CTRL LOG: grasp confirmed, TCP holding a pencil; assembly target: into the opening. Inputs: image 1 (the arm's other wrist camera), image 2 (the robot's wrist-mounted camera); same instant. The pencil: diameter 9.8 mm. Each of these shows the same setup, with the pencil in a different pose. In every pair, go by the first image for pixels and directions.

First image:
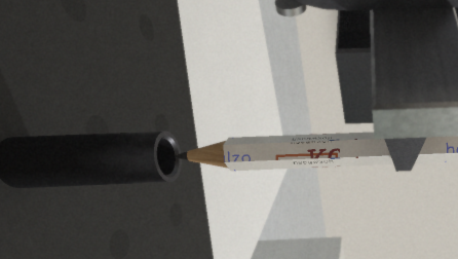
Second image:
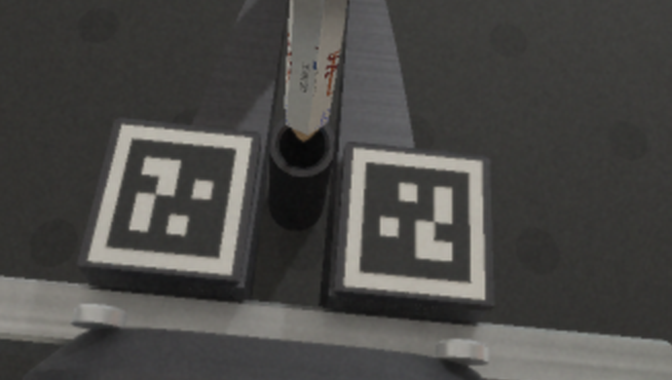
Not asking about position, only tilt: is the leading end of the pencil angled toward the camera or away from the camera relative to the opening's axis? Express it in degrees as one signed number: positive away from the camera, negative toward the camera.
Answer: 0
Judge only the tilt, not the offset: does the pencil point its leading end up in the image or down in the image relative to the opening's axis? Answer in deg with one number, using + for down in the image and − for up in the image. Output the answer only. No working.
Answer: 0
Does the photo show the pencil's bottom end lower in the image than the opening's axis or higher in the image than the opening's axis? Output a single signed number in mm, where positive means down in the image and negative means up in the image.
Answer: 0.0

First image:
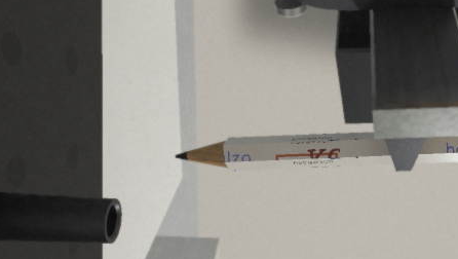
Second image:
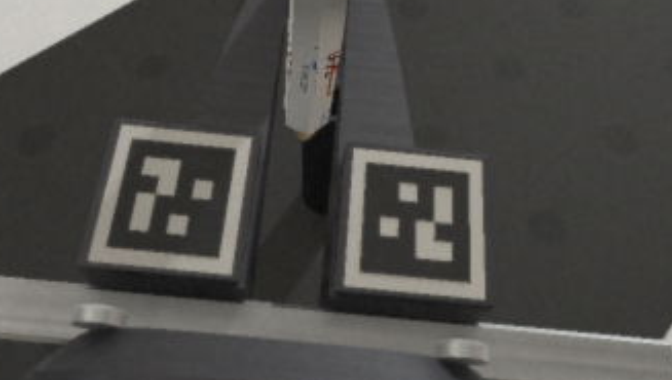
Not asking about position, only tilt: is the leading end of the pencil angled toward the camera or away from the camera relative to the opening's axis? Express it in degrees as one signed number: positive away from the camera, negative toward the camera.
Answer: 16
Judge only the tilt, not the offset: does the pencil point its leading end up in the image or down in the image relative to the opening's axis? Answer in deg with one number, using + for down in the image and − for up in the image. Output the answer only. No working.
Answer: 6
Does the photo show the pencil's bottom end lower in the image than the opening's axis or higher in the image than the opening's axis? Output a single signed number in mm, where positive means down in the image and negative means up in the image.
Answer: -21.0
